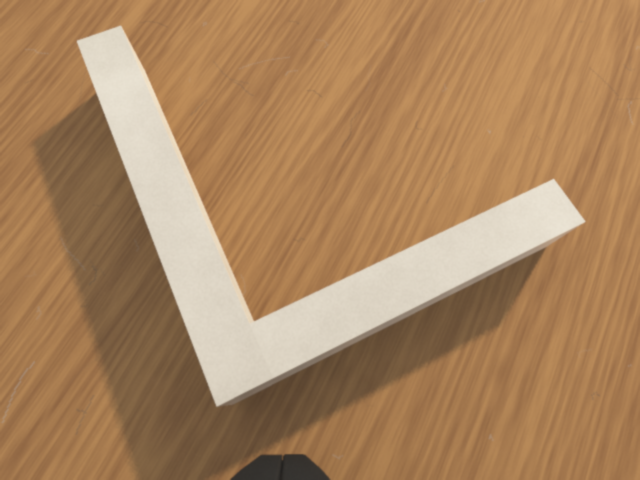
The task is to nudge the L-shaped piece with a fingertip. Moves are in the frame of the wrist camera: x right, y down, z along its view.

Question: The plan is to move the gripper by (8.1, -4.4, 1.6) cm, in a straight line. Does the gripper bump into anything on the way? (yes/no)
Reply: no
